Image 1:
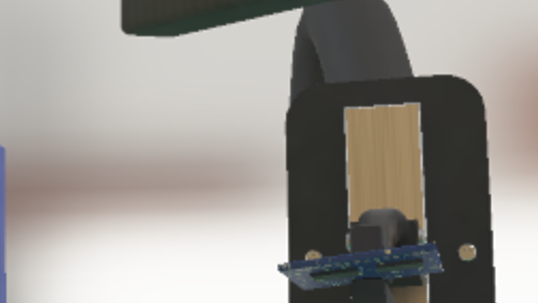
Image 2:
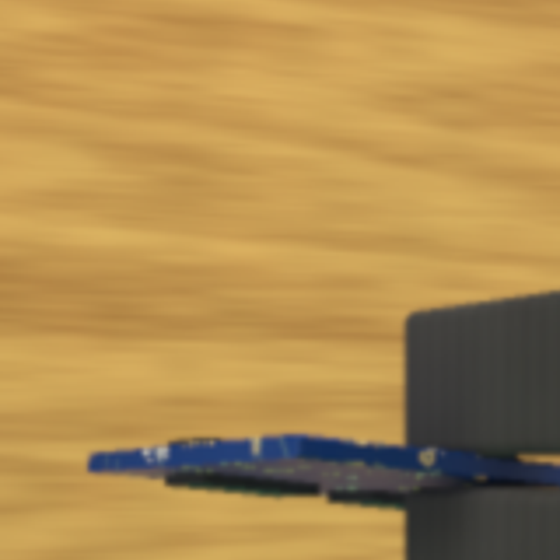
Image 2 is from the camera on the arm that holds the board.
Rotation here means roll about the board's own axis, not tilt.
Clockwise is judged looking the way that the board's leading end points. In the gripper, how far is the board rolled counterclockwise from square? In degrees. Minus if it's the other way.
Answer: -6

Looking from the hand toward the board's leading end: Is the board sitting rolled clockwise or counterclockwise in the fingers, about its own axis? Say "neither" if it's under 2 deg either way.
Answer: clockwise

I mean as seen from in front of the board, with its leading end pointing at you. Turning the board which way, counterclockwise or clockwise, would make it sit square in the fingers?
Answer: clockwise
